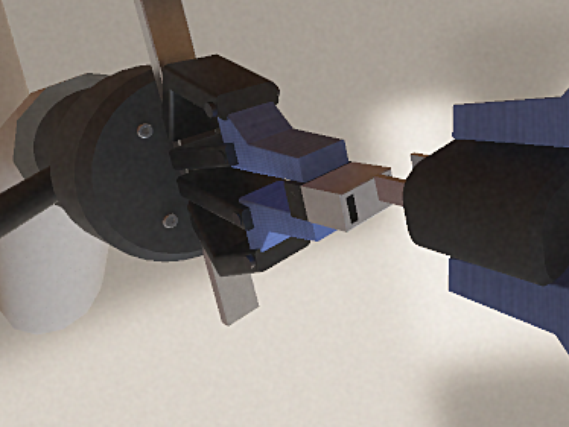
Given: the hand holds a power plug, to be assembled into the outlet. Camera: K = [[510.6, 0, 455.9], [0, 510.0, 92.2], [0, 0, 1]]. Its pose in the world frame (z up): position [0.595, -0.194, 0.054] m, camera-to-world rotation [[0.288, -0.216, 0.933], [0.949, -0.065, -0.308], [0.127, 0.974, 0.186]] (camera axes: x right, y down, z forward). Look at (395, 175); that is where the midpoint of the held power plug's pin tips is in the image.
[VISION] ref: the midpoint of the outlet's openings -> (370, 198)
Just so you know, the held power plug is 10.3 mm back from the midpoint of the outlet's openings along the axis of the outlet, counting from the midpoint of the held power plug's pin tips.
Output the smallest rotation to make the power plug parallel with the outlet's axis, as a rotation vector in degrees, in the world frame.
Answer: [-2, -1, 0]
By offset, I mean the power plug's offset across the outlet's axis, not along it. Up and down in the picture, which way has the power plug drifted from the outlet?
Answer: Up
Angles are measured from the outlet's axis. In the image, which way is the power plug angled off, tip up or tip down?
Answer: Tip up
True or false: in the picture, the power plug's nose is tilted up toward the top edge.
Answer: True
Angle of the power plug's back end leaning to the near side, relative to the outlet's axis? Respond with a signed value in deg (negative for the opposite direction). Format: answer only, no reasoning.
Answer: -1
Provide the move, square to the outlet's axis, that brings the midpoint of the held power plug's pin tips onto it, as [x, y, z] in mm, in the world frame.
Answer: [-0.4, -0.1, 7.5]
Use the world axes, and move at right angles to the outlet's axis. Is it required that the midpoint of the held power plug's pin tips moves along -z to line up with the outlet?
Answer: no
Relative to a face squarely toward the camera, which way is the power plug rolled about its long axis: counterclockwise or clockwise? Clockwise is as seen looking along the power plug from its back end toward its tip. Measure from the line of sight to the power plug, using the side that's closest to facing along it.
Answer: counterclockwise
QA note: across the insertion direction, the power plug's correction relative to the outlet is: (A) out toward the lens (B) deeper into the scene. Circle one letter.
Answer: B
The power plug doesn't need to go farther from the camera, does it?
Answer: Yes, it does.
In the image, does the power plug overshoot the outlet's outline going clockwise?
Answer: No.
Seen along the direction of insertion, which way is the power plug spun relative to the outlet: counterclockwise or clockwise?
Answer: It's spun counterclockwise.
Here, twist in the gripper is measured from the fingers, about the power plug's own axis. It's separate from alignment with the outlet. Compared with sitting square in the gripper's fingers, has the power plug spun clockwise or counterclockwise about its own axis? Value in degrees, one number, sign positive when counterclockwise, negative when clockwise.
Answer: 20
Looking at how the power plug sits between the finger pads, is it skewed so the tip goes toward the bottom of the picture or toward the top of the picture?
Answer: up
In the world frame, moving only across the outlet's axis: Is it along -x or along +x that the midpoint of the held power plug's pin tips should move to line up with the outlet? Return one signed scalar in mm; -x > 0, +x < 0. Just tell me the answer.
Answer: 0.4
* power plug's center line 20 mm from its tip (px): (461, 189)
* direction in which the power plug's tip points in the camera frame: [-0.79, -0.06, 0.61]
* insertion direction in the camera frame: [-0.79, -0.02, 0.62]
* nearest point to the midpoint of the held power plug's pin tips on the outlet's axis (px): (399, 204)
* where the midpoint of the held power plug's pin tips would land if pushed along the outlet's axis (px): (367, 170)
